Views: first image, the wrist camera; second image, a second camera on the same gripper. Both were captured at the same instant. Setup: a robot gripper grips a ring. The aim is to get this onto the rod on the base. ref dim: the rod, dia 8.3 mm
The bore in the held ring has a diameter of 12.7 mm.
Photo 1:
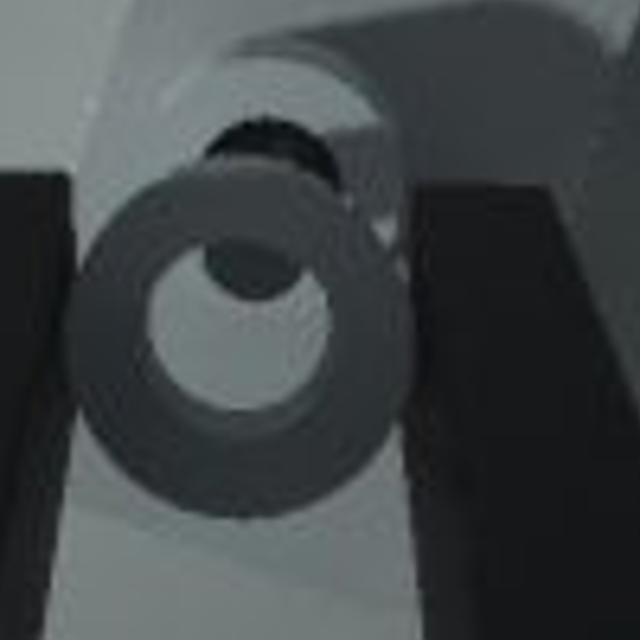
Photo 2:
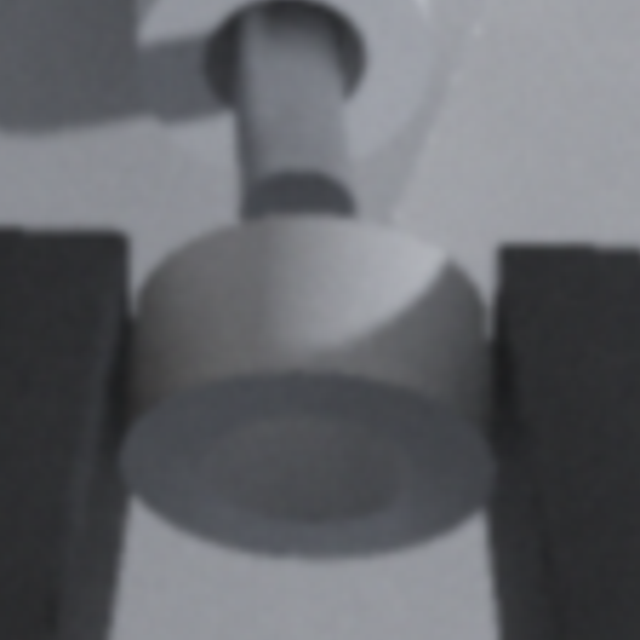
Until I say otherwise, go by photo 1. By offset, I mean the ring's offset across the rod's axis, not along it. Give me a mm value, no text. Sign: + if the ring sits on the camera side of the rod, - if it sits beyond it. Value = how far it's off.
-1.4
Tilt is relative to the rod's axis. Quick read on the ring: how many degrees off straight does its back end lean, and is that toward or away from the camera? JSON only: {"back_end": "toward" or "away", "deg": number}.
{"back_end": "toward", "deg": 13}
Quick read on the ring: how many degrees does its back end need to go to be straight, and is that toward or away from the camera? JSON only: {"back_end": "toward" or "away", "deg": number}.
{"back_end": "away", "deg": 13}
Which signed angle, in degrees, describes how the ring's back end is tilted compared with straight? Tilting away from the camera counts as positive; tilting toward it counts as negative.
-13°
